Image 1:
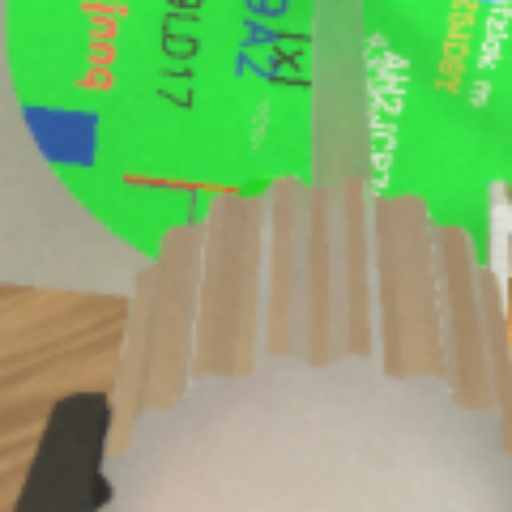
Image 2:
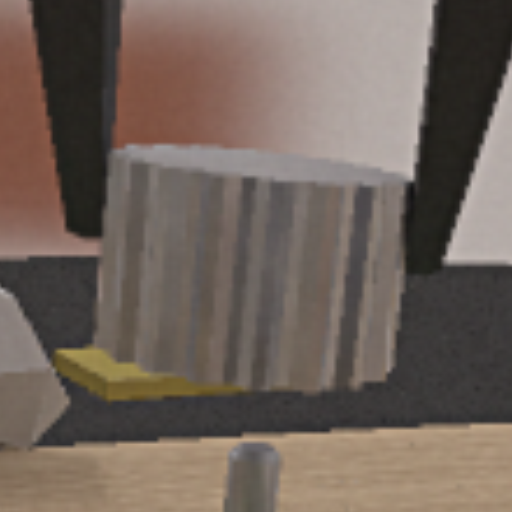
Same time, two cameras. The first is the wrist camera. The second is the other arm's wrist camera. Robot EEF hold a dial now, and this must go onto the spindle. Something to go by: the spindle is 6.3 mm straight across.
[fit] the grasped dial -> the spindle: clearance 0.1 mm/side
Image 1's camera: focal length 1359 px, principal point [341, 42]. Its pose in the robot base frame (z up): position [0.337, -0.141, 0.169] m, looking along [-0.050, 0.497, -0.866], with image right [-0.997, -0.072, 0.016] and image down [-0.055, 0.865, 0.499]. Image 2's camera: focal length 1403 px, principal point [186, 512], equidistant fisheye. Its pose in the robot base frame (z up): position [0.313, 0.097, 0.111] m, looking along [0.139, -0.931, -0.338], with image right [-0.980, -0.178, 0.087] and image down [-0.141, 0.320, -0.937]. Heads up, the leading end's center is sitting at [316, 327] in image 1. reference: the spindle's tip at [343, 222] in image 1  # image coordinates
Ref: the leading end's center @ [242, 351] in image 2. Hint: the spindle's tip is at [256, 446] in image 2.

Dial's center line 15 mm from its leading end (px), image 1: [316, 453]
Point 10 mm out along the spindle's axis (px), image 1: [345, 290]
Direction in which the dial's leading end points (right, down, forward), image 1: [-0.02, -0.50, 0.87]
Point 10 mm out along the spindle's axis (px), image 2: [265, 364]
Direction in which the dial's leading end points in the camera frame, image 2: [-0.09, 0.94, 0.34]
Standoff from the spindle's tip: 0.0118 m
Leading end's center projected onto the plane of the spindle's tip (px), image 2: [232, 450]
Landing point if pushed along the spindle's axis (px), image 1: [316, 245]

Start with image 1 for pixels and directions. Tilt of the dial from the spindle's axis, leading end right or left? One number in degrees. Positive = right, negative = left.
0

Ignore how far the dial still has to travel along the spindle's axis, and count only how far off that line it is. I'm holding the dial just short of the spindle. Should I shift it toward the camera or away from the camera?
I should shift it toward the camera.
